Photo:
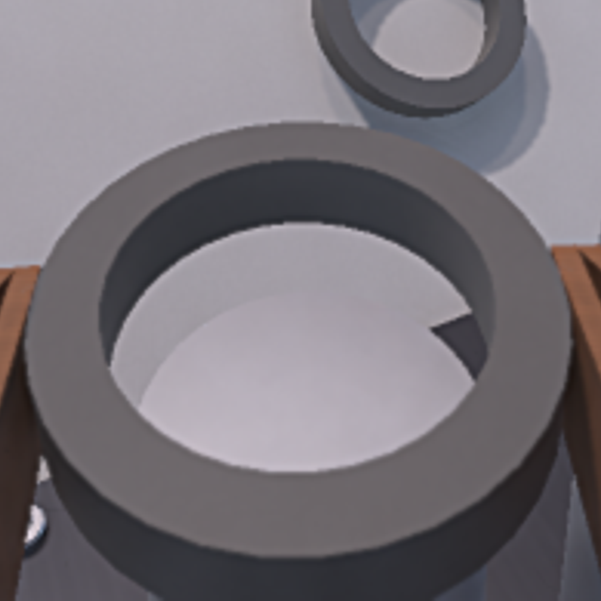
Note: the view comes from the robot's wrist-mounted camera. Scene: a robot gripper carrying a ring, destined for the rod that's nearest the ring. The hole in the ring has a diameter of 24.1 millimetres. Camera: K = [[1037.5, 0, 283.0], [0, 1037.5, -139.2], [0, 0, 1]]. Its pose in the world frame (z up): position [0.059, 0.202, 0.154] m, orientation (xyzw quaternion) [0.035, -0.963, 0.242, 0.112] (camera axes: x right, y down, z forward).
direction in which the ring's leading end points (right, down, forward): [0.03, 0.92, 0.40]

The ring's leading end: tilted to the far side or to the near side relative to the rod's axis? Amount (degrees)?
0°

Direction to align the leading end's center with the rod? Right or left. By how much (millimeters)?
right, 0.6 mm

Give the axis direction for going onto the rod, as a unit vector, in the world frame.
[-0.22, 0.62, -0.75]
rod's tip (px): (311, 430)
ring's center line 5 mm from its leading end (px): (296, 299)
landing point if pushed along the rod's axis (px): (299, 360)
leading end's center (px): (299, 358)

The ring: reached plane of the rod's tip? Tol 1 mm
yes
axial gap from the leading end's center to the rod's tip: 0.2 mm

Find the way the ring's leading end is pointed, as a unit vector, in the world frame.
[-0.22, 0.62, -0.75]

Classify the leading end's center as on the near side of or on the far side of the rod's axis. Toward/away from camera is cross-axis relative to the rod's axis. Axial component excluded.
far side

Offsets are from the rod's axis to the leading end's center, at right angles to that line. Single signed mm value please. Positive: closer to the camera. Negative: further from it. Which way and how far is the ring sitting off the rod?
-5.0

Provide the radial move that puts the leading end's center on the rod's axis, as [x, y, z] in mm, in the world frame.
[0.1, 3.9, 3.2]
